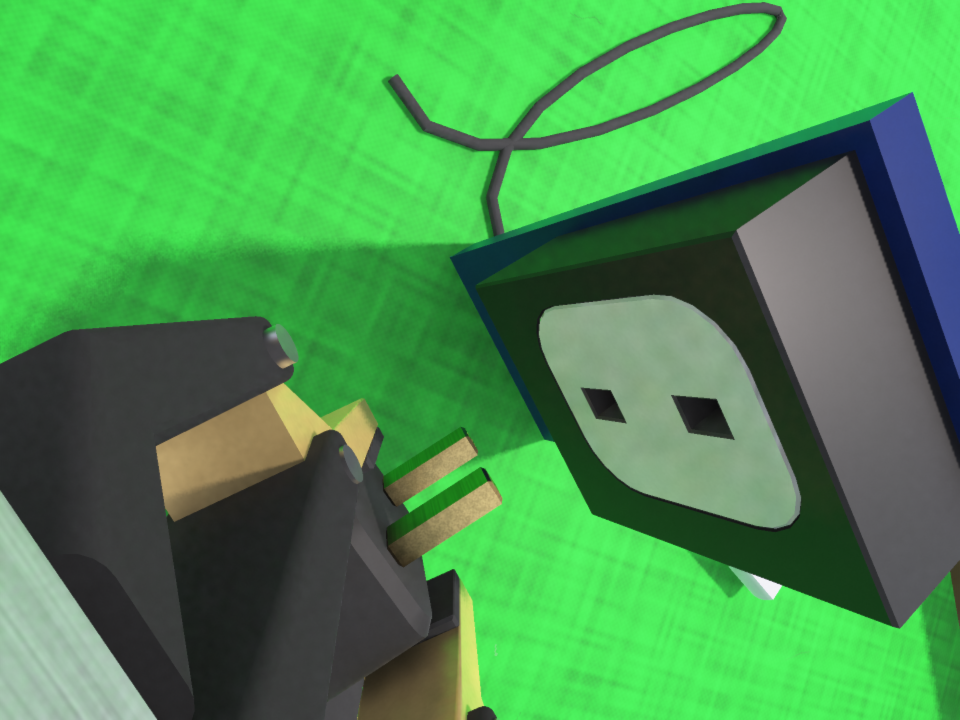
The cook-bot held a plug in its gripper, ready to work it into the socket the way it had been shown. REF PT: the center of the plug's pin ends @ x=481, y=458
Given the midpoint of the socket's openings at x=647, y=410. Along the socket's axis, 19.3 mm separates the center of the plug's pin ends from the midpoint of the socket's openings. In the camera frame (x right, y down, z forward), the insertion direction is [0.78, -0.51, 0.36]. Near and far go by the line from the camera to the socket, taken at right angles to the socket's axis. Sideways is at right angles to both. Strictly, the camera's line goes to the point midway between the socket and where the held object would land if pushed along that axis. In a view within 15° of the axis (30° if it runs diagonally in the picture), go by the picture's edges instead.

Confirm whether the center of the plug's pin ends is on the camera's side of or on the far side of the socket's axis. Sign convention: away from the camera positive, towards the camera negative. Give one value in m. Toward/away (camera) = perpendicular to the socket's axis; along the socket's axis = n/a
+0.018
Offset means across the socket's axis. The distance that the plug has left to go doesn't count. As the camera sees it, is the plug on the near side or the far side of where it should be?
the far side
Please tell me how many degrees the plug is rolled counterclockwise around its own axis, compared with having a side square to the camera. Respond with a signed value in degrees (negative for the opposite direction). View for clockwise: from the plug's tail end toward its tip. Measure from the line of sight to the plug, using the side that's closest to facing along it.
-21
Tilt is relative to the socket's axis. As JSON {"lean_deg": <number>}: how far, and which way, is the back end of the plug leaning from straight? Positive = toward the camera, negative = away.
{"lean_deg": -18}
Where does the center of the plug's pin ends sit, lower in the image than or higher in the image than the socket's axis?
Higher
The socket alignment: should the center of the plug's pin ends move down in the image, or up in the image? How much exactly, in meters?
0.009 m down
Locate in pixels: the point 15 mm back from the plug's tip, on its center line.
x=402, y=509
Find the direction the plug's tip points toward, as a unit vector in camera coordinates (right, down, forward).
[0.84, -0.54, 0.04]
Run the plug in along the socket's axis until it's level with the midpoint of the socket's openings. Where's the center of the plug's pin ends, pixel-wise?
x=569, y=395
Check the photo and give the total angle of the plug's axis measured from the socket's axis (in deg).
19
